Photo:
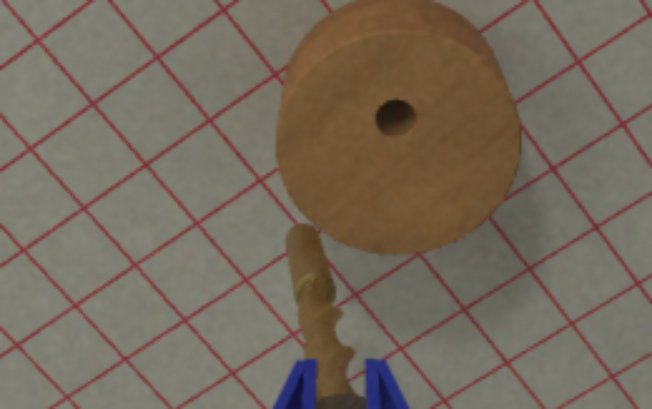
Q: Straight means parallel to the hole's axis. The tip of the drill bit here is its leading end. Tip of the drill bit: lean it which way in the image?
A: Right
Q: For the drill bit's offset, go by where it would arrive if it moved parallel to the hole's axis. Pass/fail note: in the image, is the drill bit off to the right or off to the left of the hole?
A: Off to the left
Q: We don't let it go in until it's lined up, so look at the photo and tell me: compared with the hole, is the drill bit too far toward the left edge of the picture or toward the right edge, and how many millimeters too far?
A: Toward the left edge, 24 mm
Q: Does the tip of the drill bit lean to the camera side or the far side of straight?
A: It leans to the far side, by 16°.
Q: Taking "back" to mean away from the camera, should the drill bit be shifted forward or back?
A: forward
